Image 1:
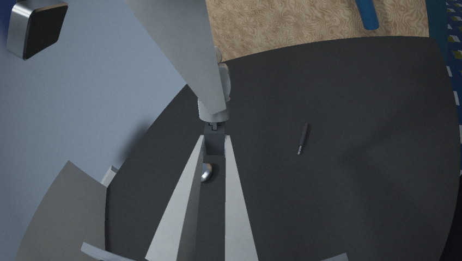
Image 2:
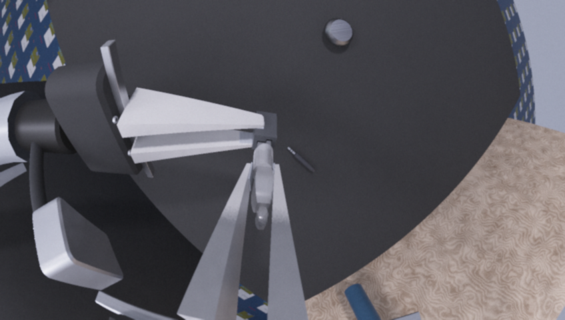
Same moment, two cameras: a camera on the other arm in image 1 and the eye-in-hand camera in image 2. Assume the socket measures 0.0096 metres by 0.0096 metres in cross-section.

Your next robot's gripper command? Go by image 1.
It's lined up and straight, so slide it straight in.
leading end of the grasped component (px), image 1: (215, 126)
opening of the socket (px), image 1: (214, 126)
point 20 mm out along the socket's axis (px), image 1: (213, 103)
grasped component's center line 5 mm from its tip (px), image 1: (214, 120)
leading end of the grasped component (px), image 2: (263, 144)
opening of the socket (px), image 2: (263, 143)
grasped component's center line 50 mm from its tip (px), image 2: (261, 214)
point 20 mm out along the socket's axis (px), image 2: (263, 168)
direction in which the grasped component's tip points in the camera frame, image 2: [-0.03, -0.79, 0.62]
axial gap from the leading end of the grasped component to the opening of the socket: 0.2 mm
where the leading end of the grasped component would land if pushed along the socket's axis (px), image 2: (263, 143)
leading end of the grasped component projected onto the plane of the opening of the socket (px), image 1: (215, 126)
